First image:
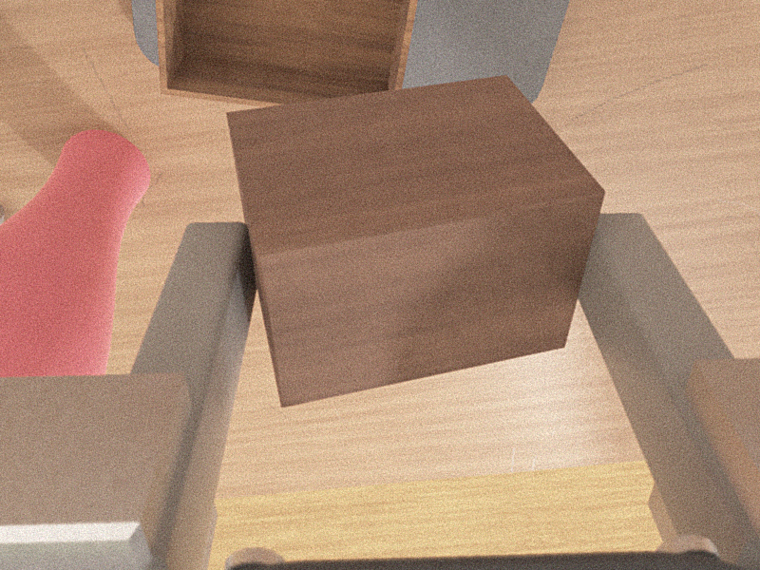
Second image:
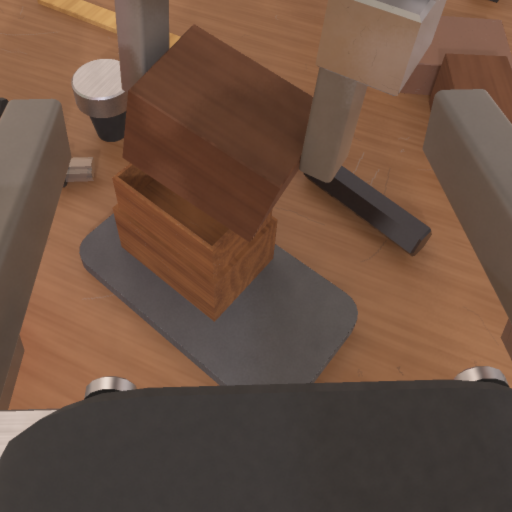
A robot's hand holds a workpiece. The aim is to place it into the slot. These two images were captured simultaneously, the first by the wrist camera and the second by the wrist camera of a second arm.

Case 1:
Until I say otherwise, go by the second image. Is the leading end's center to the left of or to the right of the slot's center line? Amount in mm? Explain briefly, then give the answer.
Leading end at (212, 165), slot at (192, 183)
Gap along the axis ≈ 37.8 mm
Pushed straight in, it lands at (213, 226)
Its miss has a component of 19.2 px to the right
Scale that way ≈ 2.45 px/mm
Offset = 19.2 / 2.45 = 7.8 mm
Answer: right, 7.8 mm

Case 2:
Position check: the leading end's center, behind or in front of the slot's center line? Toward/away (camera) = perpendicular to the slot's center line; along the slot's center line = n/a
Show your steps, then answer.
The second image: leading end at (212, 165), slot at (192, 183)
The first image: leading end at (372, 171), slot at (284, 30)
Let g be the gap along the axis, d the offset away from the second image's camera, and s the offset to the right in the second image
s ≈ 7.8 mm
In the second image it looks 5.9 mm out along the axis: 0.62 g + 0.78 d - 0.02 s = 5.9
In the first image it looks 20.4 mm out along the axis: 0.37 g - 0.55 d - 0.75 s = 20.4
Solving: g = 37.8 mm, d = -22.3 mm
Answer: in front

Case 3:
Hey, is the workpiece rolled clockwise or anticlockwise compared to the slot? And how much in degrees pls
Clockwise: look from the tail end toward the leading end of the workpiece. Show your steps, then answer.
Across its leading end, its midline runs from (152, 126) to (273, 204)
Matched to the slot, that would run from (160, 119) to (266, 212)
So it's rolled about 9° anticlockwise
Answer: anticlockwise, 9 degrees

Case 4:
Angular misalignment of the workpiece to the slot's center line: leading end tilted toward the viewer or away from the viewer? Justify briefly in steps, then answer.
Leading end at (212, 165)
30 mm back along its center line: (228, 116)
If it were straight, that would be at (210, 102)
The difference has a component of 12.3 px toward the viewer
At about 2.28 px/mm, that's 12.3 / 2.28 = 5.4 mm
Its tail end leans asin(5.4 / 30) = 10° that way, so its leading end points away from the viewer
Answer: away

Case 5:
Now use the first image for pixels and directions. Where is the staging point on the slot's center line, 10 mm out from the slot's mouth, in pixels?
(280, 47)

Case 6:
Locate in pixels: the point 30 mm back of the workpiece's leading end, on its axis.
(417, 271)

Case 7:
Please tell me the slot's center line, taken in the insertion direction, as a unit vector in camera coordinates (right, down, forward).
[-0.01, -0.65, 0.76]

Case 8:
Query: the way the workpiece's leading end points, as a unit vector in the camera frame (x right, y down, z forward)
[-0.26, -0.66, 0.71]

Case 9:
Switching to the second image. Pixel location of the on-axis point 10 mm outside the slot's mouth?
(191, 168)

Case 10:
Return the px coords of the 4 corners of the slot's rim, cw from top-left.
(117, 176), (175, 129), (268, 190), (211, 246)

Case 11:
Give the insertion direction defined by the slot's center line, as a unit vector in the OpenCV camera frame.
[0.01, 0.66, 0.75]

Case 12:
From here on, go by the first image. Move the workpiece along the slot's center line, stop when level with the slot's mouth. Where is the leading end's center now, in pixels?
(371, 87)
